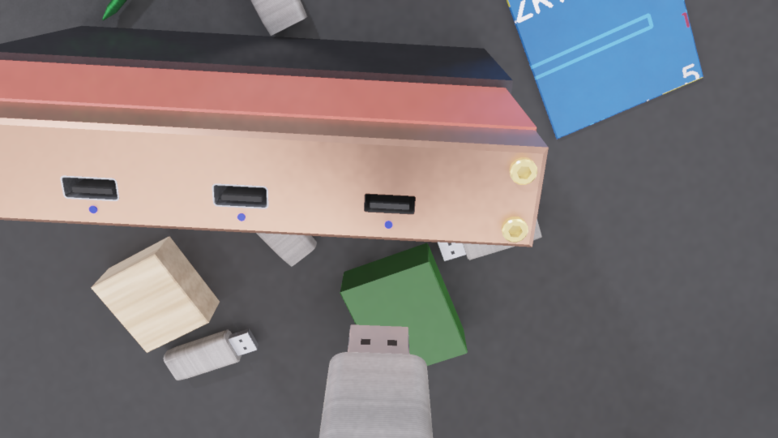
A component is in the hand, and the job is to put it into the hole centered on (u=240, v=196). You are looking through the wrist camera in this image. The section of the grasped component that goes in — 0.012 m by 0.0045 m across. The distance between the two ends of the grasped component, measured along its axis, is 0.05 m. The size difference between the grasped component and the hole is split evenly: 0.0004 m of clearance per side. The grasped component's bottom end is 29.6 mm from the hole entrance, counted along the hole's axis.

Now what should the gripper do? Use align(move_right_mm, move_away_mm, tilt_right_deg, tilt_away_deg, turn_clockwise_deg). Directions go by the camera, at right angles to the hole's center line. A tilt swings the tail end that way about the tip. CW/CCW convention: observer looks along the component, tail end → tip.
align(-38.4, -6.9, -2, -2, 0)
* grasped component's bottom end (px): x=378, y=333
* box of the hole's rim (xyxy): [213, 184, 267, 207]
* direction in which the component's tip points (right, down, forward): [-0.01, -0.44, 0.90]
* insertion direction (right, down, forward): [0.01, -0.41, 0.91]
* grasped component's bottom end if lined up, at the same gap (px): x=203, y=252
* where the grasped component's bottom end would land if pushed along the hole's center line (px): x=382, y=266
